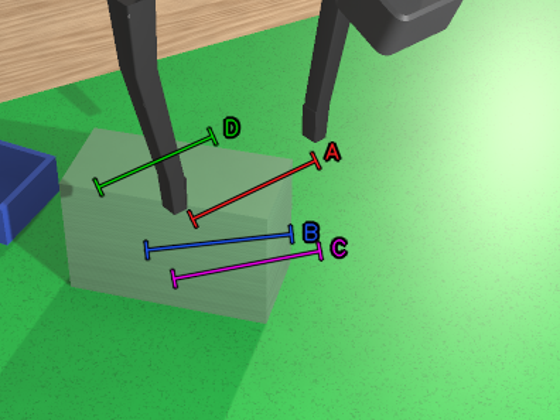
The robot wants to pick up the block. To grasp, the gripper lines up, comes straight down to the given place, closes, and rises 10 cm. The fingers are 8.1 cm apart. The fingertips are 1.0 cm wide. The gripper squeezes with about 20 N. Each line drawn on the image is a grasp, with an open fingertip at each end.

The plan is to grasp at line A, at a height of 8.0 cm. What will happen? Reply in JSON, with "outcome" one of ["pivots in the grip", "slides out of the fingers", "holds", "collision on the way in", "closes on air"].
{"outcome": "closes on air"}
